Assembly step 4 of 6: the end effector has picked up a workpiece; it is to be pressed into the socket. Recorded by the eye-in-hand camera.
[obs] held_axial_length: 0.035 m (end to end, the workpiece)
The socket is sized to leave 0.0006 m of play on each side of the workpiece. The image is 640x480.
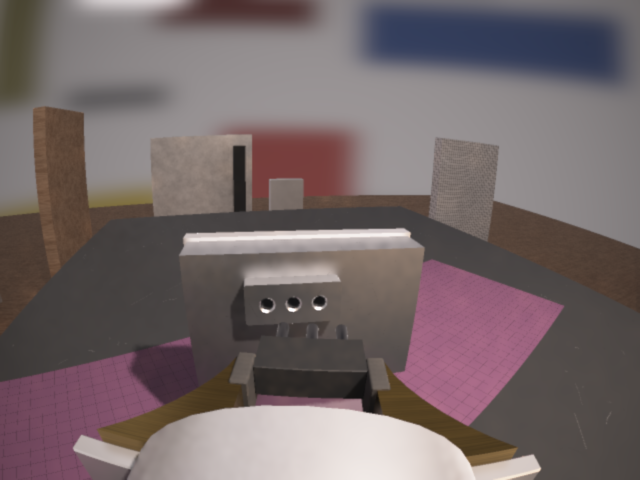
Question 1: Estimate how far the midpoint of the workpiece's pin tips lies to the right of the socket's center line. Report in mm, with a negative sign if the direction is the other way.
5

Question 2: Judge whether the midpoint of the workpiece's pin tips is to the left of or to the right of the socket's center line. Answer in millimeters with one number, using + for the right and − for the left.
5

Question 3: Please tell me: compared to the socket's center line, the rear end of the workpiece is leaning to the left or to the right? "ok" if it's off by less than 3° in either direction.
left

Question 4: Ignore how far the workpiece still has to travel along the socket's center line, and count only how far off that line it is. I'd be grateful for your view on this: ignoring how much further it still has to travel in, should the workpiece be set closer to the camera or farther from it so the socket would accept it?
closer

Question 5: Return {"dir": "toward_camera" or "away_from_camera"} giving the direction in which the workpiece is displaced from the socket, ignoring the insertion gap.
{"dir": "away_from_camera"}
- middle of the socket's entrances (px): x=293, y=303
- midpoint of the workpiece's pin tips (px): x=312, y=328
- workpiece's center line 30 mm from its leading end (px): x=310, y=374
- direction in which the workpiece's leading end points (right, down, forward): [0.01, -0.31, 0.95]
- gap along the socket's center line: 17 mm
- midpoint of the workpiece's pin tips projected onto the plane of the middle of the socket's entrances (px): x=306, y=309
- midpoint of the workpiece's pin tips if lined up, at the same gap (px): x=298, y=322
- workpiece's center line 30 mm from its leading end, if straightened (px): x=327, y=372
